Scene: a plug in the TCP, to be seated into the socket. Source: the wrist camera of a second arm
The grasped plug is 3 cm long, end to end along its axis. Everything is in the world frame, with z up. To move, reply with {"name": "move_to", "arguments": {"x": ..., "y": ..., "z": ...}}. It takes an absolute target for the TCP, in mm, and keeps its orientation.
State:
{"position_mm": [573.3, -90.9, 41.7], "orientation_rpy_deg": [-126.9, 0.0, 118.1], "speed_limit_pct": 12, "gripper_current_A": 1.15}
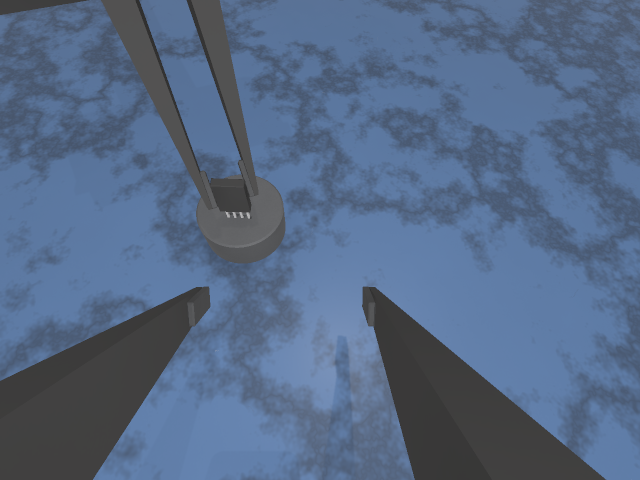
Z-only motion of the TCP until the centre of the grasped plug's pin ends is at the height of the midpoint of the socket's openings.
{"name": "move_to", "arguments": {"x": 573.3, "y": -90.9, "z": 41.3}}
